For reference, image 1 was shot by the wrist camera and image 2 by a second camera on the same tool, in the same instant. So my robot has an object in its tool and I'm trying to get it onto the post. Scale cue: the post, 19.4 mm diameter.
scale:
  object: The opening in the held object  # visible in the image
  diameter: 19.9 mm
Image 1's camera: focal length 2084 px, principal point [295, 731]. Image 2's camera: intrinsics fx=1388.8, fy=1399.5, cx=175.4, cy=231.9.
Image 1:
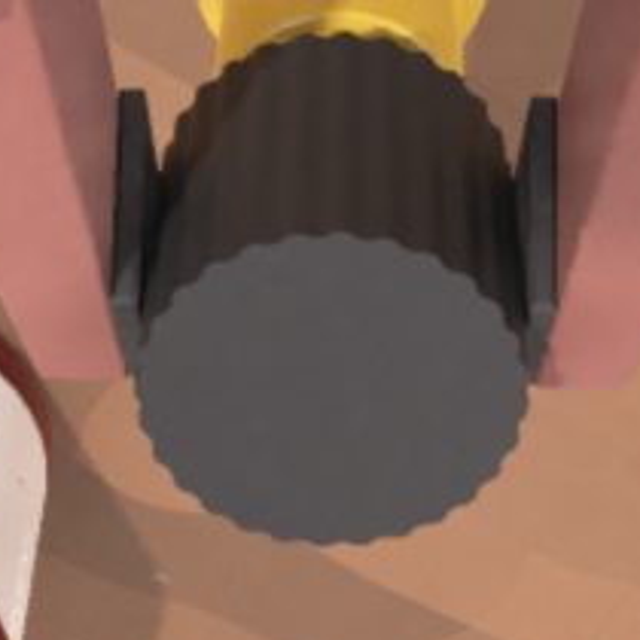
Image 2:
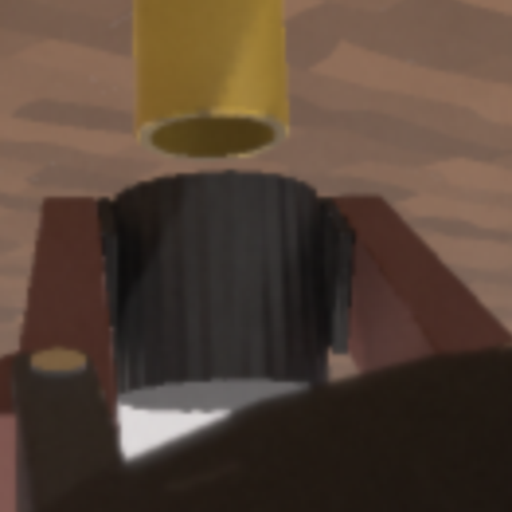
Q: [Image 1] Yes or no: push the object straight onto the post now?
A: Yes. It's lined up and straight, so guide it straight on.
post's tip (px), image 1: [337, 132]
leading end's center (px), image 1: [335, 193]
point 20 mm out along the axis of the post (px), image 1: [334, 287]
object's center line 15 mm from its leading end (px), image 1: [333, 316]
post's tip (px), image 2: [212, 137]
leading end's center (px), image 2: [214, 201]
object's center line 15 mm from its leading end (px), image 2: [219, 321]
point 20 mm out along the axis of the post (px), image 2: [218, 294]
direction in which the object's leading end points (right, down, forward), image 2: [-0.03, -0.97, 0.26]
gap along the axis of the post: 8.4 mm
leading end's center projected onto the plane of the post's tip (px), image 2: [212, 137]
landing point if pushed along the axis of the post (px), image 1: [337, 132]
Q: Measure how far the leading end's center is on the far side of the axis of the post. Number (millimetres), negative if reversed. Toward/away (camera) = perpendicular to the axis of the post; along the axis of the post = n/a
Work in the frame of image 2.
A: 0.0
